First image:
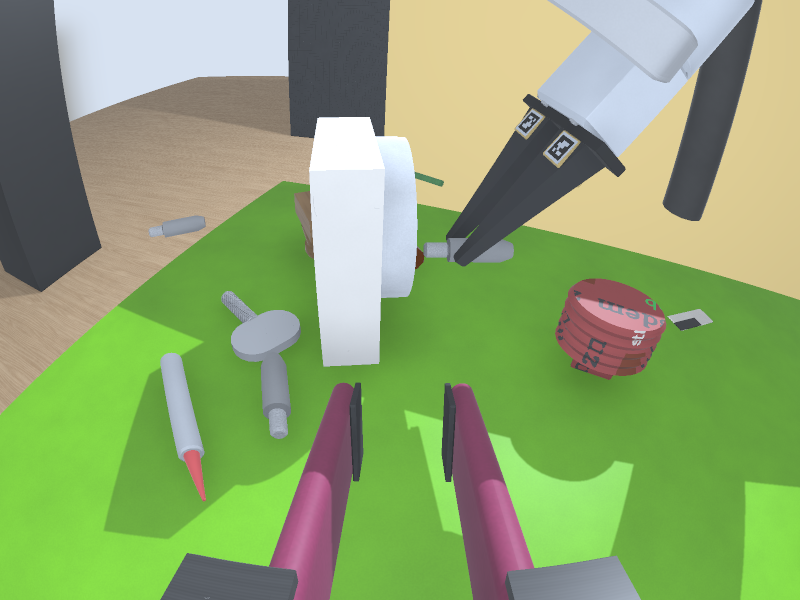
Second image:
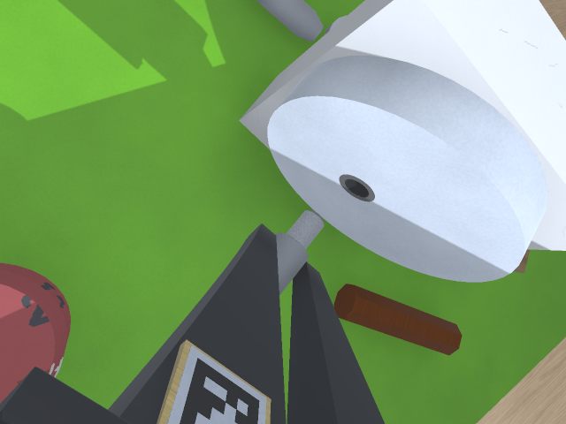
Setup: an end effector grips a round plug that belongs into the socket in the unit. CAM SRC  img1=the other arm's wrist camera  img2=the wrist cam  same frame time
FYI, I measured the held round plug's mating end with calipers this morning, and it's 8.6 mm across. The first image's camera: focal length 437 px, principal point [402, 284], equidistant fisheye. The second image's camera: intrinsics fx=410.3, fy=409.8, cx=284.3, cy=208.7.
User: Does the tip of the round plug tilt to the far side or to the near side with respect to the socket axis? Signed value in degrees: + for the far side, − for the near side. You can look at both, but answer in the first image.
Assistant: 3.7

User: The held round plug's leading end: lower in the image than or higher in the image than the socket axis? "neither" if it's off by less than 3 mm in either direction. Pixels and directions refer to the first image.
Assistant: lower

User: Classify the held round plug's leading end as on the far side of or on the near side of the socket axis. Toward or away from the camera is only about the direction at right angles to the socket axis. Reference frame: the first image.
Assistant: far side

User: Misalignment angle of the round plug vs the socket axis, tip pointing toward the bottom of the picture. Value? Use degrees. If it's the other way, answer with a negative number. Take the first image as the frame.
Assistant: -1.5
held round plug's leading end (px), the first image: [423, 249]
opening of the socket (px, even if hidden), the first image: [404, 228]
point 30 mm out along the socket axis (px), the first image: [457, 227]
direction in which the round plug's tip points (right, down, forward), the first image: [-1.00, 0.01, -0.08]
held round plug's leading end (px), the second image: [316, 216]
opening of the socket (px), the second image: [356, 188]
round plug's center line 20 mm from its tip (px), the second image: [281, 259]
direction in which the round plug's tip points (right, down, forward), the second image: [0.61, -0.72, 0.34]
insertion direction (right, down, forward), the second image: [0.57, -0.77, 0.31]
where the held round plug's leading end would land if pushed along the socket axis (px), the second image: [334, 191]
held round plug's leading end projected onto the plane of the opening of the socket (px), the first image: [403, 250]

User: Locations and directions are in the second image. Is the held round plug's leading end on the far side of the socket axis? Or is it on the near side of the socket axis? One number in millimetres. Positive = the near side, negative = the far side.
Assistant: -12.2

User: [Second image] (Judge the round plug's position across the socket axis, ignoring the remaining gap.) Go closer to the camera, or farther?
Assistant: Closer.
